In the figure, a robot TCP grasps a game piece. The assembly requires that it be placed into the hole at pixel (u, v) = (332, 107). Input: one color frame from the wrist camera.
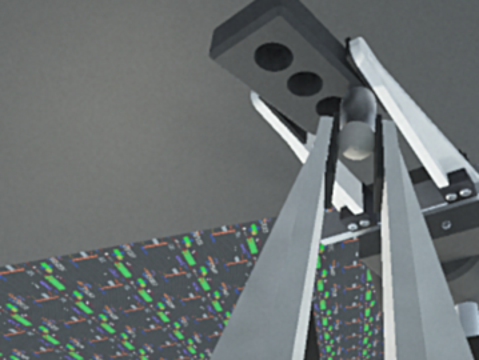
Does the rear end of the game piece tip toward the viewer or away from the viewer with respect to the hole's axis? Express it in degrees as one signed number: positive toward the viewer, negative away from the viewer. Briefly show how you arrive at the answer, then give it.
If it were straight, the game piece would be seen about 49° from end-on
It's seen about 19° from end-on
Its rear end leans 49 - 19 = 30° toward the viewer, so its leading end points away from the viewer
Answer: 30

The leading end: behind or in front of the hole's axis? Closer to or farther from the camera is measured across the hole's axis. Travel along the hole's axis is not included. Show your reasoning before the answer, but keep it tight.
Leading end at [358, 102], hole at [332, 107]
Gap along the axis ≈ 4.1 mm
Pushed straight in, it lands at [357, 95]
Its miss has a component of 9.6 px toward the viewer
Scale that way ≈ 1.52 px/mm
Offset = 9.6 / 1.52 = 6.3 mm
Answer: in front
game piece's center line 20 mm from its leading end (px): [357, 119]
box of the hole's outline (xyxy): [315, 96, 349, 118]
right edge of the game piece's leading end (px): [374, 101]
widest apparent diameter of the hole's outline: 34 px
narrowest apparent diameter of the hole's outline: 22 px
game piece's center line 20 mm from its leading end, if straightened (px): [363, 140]
